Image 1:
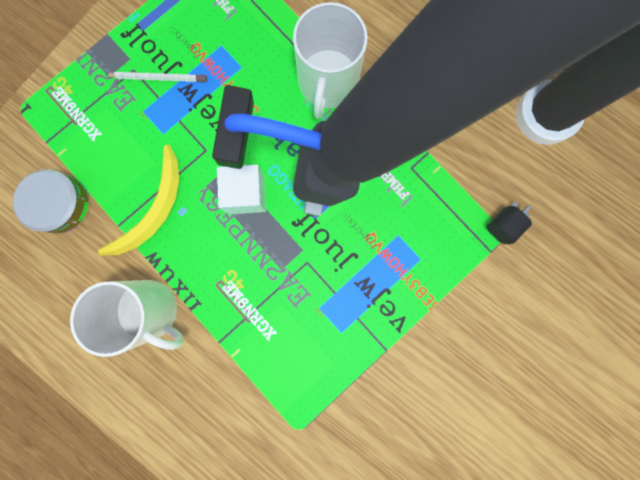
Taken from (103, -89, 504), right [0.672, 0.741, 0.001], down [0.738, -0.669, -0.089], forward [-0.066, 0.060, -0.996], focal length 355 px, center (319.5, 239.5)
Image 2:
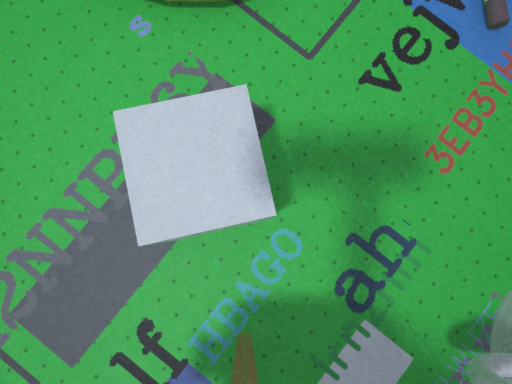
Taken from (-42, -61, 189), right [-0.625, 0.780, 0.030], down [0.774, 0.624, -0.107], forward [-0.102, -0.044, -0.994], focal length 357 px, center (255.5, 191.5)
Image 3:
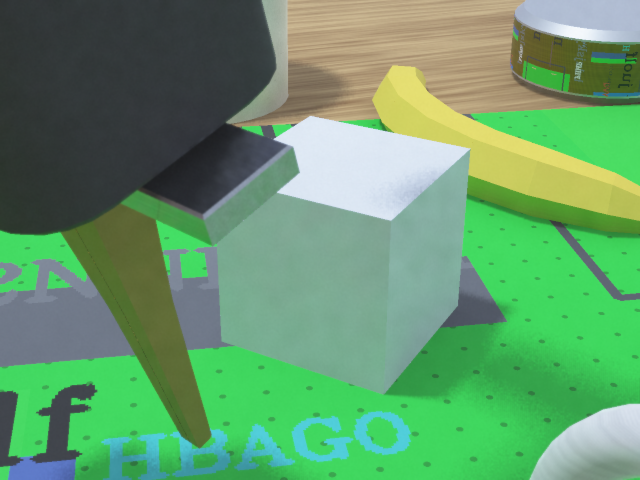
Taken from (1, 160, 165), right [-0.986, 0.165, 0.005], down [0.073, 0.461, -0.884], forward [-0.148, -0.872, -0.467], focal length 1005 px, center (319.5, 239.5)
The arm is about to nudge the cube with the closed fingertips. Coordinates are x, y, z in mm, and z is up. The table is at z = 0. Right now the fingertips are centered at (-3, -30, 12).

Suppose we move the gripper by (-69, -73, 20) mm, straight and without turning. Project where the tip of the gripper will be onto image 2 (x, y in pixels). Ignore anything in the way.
(214, 119)

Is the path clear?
No

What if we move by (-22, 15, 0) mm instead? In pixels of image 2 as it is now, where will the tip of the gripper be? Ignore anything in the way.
(297, 318)

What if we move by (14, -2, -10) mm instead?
(223, 350)

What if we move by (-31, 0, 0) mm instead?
(284, 284)
